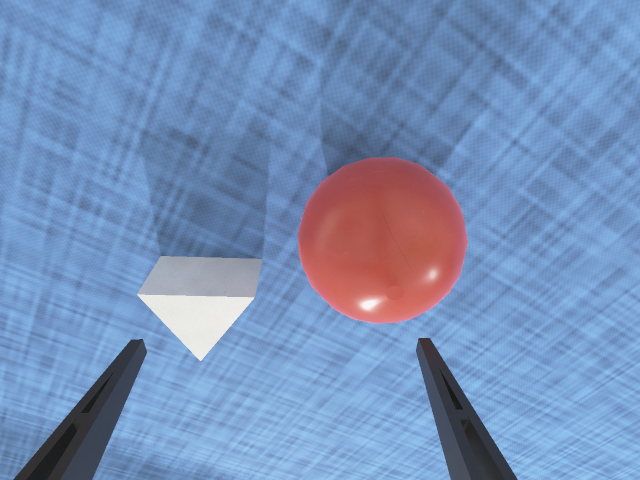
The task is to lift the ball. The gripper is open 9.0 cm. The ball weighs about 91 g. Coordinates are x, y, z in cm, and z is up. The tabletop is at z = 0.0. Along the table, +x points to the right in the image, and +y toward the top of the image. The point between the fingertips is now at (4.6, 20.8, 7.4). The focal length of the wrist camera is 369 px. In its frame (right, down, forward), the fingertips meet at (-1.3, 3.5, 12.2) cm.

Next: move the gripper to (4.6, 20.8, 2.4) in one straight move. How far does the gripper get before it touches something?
About 1.2 cm
